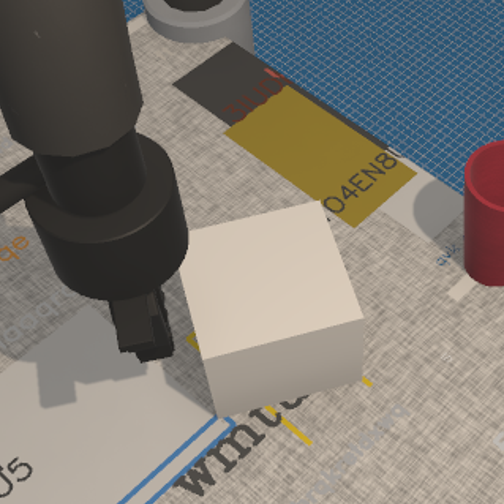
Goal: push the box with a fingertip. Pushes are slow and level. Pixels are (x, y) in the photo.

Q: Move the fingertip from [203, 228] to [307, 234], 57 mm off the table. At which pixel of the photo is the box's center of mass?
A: [268, 309]

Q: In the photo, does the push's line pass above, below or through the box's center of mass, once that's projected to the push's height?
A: Above it

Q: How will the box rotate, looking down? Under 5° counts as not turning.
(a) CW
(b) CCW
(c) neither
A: a
